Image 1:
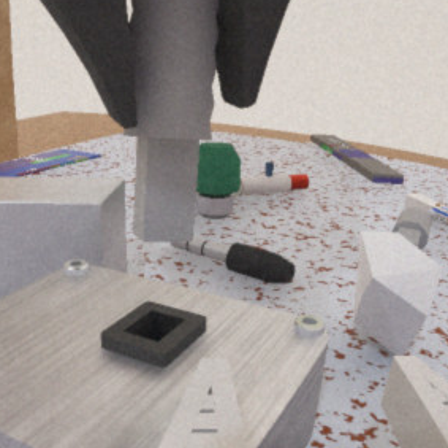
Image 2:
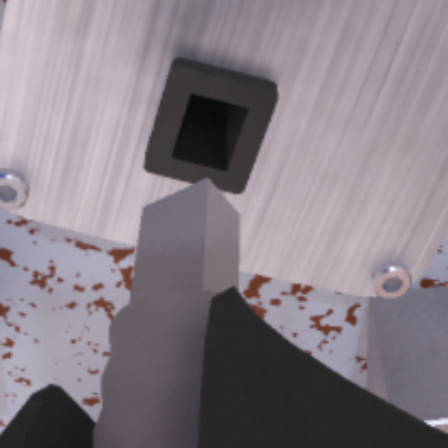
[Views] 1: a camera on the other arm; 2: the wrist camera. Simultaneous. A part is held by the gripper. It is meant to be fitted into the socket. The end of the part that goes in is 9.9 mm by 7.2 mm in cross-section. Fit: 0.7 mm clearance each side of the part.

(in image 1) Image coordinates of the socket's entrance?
(154, 325)
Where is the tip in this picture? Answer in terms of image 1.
(162, 238)
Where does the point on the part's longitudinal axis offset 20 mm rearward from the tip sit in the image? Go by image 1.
(168, 133)
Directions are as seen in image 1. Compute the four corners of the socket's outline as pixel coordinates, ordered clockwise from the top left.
(122, 331), (151, 310), (186, 319), (158, 342)
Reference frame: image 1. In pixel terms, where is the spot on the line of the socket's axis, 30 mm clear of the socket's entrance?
(153, 183)
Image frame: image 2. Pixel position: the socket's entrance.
(209, 133)
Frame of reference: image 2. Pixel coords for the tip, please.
(191, 209)
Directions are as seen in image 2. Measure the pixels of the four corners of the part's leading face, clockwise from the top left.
(145, 205), (207, 177), (237, 211), (176, 238)
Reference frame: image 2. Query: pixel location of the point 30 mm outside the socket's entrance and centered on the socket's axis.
(204, 267)
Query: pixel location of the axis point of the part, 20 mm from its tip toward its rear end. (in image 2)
(181, 337)
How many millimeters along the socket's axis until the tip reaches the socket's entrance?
19.4 mm
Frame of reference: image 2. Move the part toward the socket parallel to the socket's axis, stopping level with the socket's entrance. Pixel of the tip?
(196, 129)
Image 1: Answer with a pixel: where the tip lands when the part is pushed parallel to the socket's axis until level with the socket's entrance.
(162, 327)
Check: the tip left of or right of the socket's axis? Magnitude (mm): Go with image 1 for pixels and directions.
1.6 mm right
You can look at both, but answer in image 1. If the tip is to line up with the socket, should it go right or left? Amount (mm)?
1.6 mm left
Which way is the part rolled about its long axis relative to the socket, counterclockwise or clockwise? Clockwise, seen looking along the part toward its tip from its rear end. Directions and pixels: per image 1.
clockwise
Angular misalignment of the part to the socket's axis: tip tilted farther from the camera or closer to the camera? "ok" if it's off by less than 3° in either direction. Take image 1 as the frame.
closer
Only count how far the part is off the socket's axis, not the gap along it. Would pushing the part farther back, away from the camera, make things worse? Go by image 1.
No
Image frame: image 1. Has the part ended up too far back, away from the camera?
No
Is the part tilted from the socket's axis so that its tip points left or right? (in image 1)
left
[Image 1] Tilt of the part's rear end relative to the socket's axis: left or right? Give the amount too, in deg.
3° right
